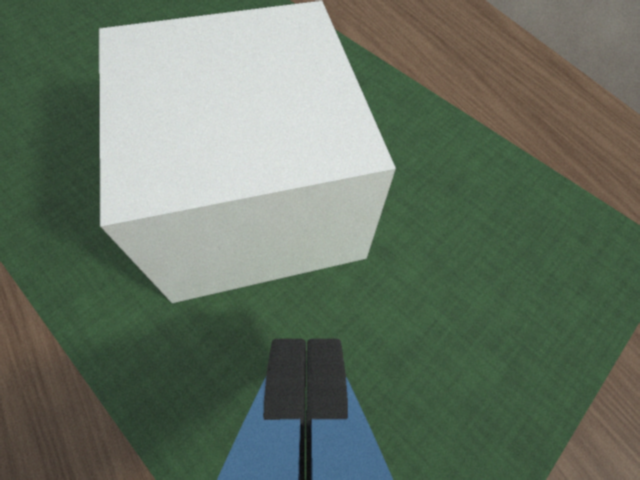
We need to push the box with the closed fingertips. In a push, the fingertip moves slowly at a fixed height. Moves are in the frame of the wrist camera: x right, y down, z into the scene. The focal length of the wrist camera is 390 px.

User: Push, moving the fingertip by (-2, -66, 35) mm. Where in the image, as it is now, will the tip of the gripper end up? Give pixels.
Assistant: (305, 164)

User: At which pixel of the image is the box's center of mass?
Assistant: (245, 154)

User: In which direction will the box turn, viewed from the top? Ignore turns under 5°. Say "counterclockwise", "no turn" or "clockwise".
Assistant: counterclockwise

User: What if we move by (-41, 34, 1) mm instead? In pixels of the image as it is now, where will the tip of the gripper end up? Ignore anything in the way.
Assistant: (167, 479)

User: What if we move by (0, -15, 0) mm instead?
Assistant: (306, 316)
